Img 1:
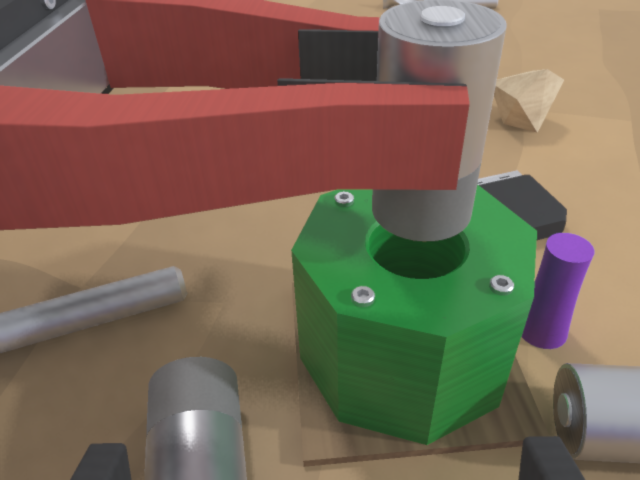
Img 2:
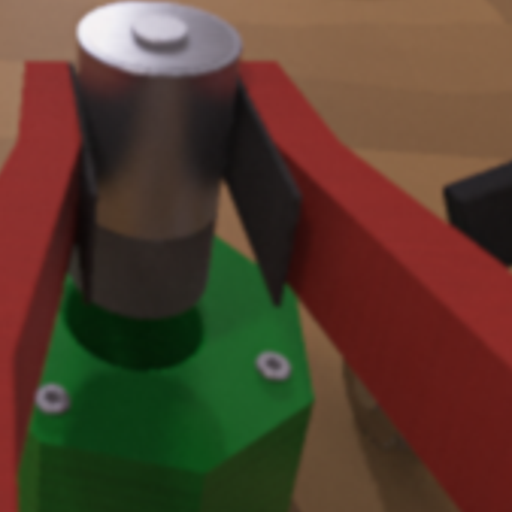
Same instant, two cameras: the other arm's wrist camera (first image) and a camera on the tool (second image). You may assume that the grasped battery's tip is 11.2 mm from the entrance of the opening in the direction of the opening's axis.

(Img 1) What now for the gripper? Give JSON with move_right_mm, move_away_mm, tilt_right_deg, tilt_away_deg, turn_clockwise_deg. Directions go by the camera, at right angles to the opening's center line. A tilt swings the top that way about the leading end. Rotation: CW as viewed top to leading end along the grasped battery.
{"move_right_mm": -0.2, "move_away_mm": -0.2, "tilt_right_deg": 0, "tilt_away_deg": 0, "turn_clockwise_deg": 0}
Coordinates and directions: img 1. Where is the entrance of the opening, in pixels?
(416, 242)
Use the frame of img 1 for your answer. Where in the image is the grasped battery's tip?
(421, 210)
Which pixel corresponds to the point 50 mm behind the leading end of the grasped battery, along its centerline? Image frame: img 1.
(442, 19)
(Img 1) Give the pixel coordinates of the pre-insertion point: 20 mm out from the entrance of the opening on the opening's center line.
(423, 183)
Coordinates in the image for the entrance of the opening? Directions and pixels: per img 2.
(133, 313)
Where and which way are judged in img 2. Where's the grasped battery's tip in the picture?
(136, 268)
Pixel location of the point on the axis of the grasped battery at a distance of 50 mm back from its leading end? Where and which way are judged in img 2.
(158, 33)
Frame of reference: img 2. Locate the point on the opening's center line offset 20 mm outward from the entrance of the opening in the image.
(141, 232)
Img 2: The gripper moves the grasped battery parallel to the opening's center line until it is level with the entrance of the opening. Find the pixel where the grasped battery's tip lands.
(132, 312)
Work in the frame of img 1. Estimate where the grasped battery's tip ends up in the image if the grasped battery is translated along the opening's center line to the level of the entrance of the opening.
(417, 242)
